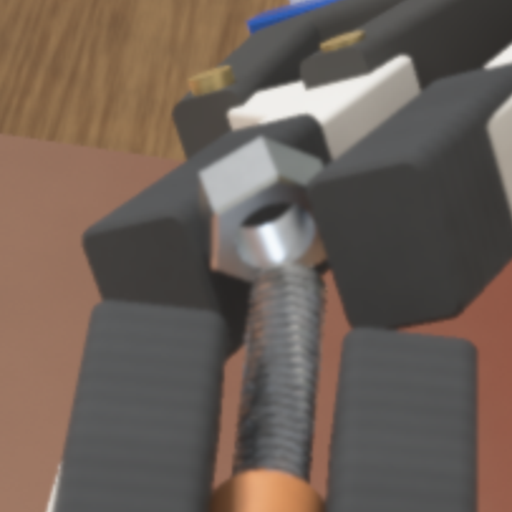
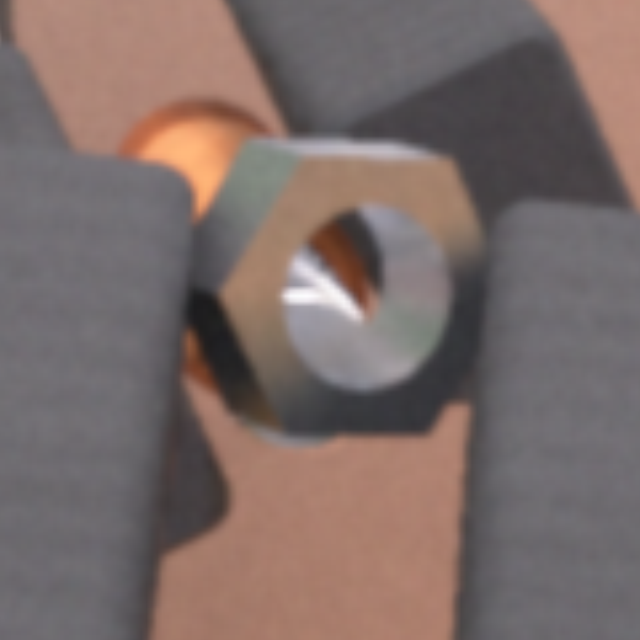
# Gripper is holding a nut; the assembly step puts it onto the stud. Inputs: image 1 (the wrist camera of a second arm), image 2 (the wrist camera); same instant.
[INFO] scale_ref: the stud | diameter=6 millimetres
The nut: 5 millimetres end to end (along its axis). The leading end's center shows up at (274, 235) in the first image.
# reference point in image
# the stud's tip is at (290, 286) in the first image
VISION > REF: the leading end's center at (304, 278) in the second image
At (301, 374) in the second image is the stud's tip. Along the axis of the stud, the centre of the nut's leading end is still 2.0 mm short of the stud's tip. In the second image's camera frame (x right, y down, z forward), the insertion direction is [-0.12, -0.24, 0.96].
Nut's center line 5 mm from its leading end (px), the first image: (258, 196)
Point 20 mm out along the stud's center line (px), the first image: (308, 101)
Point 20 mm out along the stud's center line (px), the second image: (350, 462)
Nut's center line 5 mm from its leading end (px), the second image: (367, 297)
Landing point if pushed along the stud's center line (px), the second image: (300, 271)
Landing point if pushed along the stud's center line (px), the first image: (272, 255)

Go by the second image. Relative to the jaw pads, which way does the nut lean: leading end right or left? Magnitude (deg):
Left, 26 degrees

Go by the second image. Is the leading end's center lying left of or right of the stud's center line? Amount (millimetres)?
0.0 mm

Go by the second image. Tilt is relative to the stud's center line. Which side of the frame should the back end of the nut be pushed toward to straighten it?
Left

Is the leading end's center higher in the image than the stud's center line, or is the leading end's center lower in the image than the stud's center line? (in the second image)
Higher

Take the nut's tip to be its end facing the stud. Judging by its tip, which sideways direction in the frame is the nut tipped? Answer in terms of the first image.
Right

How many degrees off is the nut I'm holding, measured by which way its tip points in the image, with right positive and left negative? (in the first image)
18°

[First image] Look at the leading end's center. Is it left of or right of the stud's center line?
Left

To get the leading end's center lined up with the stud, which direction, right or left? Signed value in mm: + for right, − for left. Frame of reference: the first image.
+1.6
